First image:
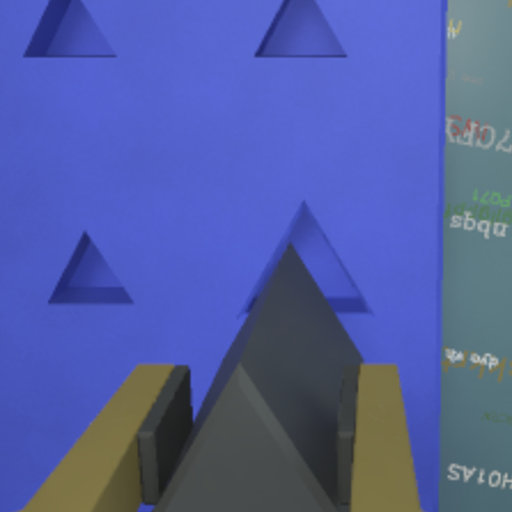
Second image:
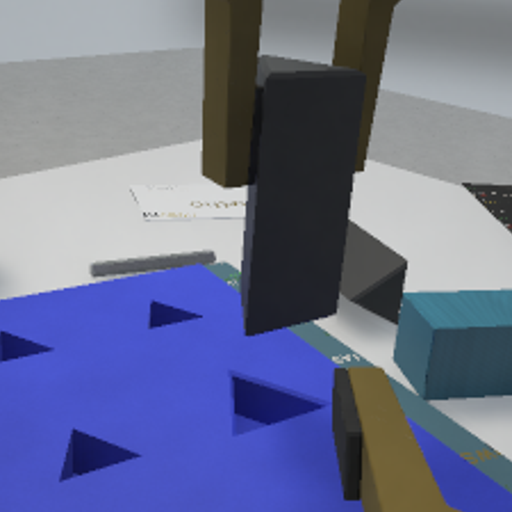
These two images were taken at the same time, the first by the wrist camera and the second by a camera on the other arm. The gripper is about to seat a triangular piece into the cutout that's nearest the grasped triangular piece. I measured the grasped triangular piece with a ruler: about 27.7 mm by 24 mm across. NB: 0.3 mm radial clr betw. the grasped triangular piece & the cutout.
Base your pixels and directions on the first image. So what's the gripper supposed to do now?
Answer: It's lined up and straight, so slide it straight in.
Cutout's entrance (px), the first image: [305, 280]
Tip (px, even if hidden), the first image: [292, 318]
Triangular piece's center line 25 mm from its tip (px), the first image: [277, 368]
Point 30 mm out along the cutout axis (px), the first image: [291, 326]
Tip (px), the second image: [273, 315]
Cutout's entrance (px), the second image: [265, 401]
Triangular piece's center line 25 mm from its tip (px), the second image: [282, 221]
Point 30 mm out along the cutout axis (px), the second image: [275, 298]
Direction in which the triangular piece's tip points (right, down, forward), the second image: [-0.08, 0.93, 0.37]
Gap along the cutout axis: 25.4 mm
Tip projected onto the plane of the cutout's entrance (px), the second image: [265, 402]
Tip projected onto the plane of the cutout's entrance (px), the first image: [304, 280]
